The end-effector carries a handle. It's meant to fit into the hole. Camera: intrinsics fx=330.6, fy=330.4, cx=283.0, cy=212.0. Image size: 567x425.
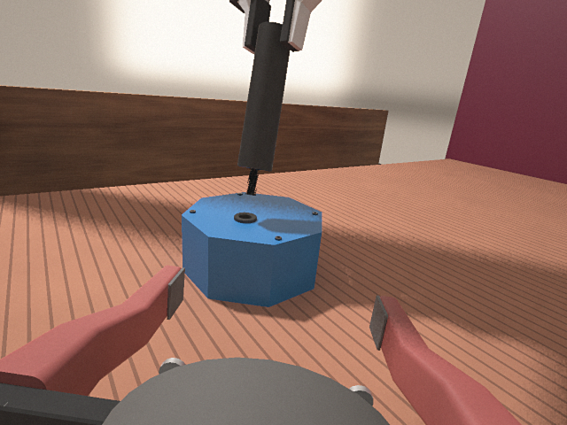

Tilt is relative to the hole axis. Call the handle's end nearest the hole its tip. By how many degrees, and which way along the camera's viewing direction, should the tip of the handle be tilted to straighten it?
14.0° away from the camera
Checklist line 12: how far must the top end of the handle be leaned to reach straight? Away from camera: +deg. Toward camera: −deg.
-14.0°
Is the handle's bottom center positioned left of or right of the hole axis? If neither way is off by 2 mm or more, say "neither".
right
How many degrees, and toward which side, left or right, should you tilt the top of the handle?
5.7 degrees, left
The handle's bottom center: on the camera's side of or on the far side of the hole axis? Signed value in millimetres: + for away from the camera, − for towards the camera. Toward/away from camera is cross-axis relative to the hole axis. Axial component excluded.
-2.6
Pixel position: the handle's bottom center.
(250, 194)
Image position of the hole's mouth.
(245, 216)
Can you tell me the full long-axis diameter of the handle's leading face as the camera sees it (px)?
11 px
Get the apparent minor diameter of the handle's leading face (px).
1 px
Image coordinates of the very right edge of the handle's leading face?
(256, 195)
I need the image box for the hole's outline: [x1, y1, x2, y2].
[239, 213, 251, 218]
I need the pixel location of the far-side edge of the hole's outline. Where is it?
(245, 213)
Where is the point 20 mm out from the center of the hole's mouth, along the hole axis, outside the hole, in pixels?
(246, 189)
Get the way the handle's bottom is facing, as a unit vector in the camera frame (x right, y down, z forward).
[-0.16, 0.98, 0.10]
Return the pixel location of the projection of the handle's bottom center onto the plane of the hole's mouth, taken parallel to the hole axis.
(249, 217)
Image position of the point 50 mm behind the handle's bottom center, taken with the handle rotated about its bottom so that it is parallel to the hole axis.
(254, 121)
